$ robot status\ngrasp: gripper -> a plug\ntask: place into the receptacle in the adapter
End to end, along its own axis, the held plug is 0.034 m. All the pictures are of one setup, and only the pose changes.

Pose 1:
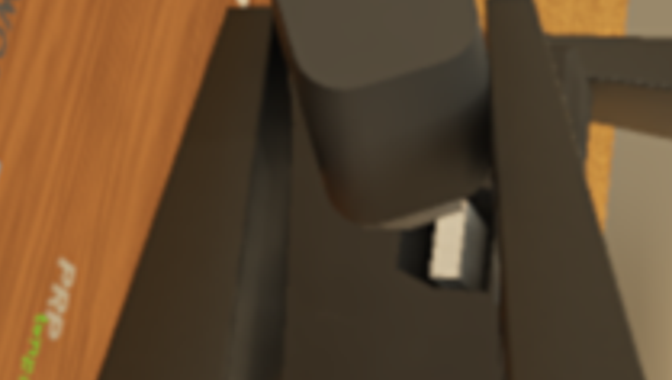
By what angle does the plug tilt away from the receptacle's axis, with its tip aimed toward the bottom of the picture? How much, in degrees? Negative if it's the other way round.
7
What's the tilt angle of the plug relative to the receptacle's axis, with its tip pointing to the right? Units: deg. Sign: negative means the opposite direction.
-8

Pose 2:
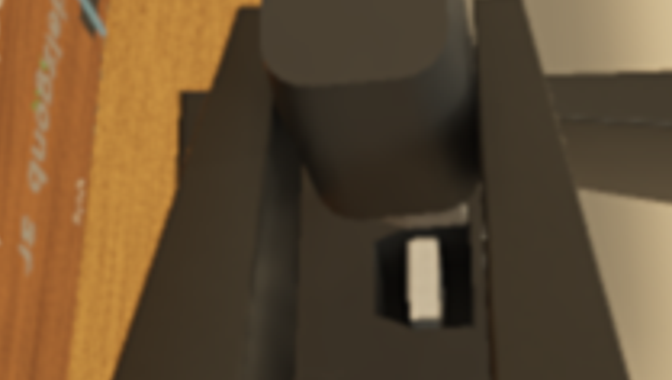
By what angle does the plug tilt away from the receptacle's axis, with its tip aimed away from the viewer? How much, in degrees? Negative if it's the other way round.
-1
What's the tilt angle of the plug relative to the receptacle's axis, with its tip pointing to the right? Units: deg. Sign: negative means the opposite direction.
3

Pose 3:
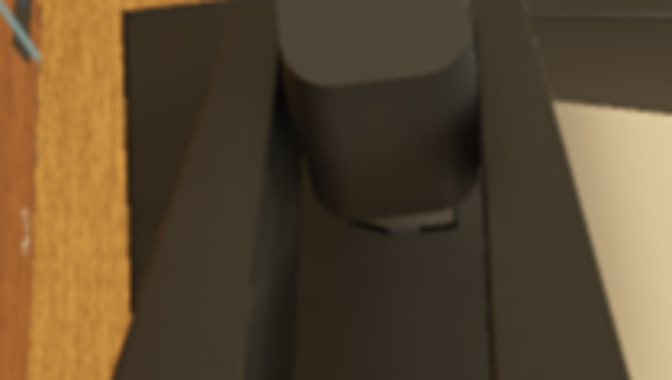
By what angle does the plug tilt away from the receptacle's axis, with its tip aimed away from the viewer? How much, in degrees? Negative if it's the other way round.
0
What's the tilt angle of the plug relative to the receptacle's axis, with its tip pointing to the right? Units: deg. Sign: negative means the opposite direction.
0

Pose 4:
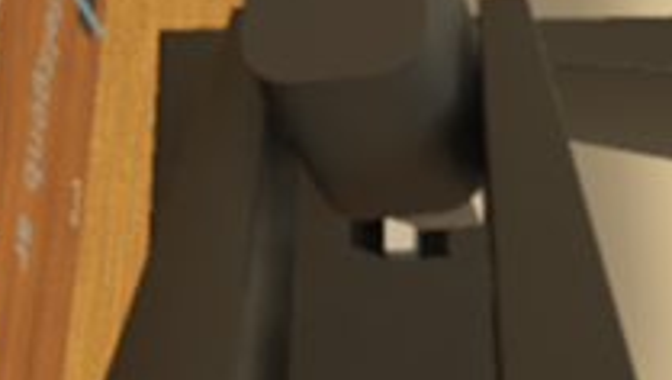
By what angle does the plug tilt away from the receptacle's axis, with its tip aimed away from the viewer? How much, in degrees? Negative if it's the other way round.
-1
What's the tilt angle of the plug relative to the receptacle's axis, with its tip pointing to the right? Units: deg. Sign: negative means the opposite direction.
7
